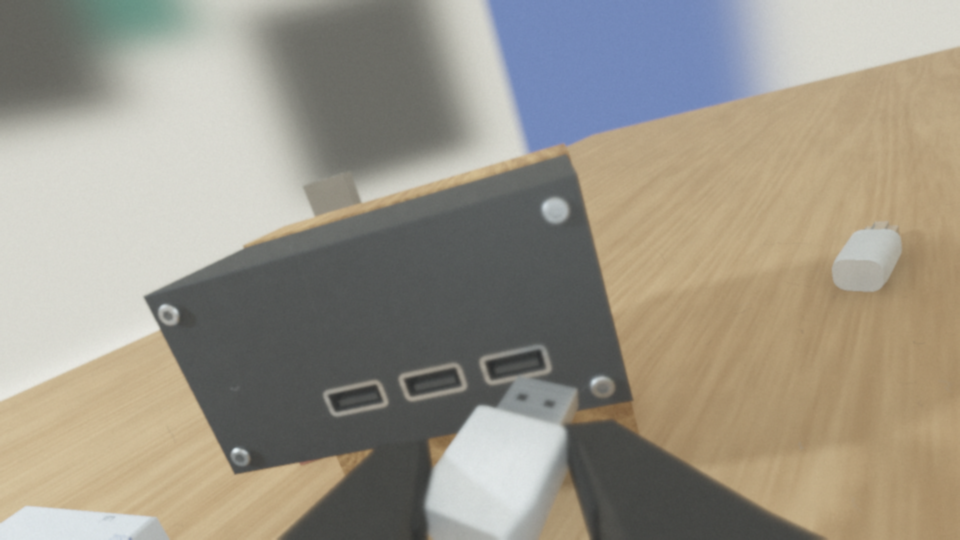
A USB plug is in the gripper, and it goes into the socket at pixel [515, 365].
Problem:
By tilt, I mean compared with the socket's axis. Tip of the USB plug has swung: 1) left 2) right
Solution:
2

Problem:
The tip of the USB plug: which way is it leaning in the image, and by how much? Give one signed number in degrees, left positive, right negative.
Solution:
-21°

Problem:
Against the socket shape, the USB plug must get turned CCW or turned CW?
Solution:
CCW

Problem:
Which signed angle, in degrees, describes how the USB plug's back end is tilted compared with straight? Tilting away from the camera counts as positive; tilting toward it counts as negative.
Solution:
+9°

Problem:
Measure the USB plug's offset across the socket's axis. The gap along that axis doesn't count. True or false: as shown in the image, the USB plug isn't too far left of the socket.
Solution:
True
